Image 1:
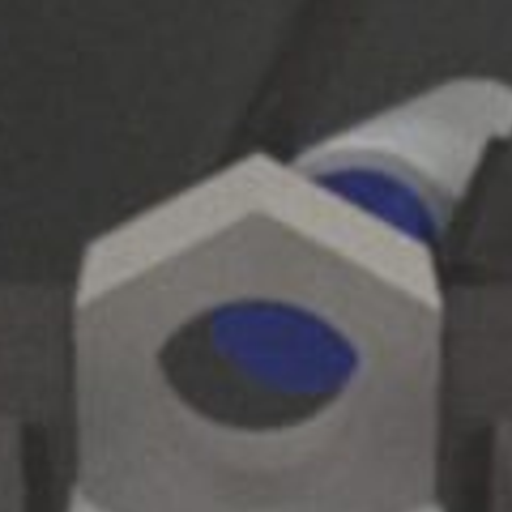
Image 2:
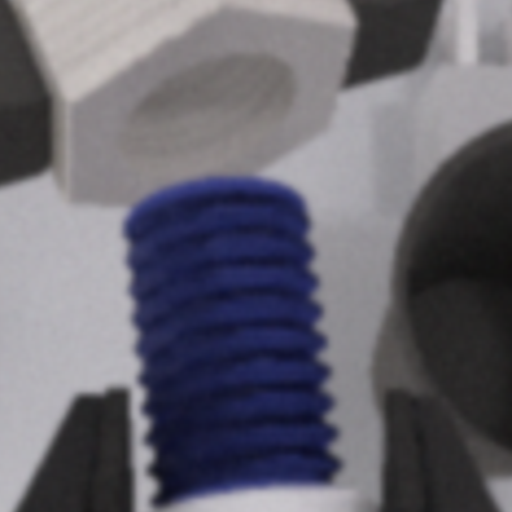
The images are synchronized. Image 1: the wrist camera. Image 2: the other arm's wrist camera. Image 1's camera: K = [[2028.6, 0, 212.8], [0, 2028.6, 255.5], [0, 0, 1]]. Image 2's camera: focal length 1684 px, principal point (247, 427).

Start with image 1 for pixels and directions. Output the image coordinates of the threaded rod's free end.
(294, 298)
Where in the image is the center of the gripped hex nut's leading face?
(257, 335)
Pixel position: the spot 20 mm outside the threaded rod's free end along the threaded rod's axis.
(228, 348)
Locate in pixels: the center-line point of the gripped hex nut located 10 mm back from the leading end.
(257, 386)
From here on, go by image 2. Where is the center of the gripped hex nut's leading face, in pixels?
(208, 117)
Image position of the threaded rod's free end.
(214, 212)
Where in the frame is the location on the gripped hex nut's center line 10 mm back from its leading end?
(165, 27)
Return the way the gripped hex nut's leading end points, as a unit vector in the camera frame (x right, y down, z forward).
[0.38, 0.85, -0.36]
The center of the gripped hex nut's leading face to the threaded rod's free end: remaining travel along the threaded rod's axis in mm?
9.2 mm
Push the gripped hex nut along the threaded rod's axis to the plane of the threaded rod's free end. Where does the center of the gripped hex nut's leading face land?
(220, 218)
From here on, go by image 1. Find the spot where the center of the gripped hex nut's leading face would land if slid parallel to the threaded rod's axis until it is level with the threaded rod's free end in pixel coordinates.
(286, 313)
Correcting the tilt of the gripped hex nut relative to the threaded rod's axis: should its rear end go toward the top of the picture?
Yes
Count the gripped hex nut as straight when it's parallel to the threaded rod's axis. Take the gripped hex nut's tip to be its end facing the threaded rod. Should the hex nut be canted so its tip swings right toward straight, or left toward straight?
Right
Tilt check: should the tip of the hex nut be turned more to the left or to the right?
right
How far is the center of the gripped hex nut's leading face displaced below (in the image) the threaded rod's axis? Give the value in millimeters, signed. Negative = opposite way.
1.3
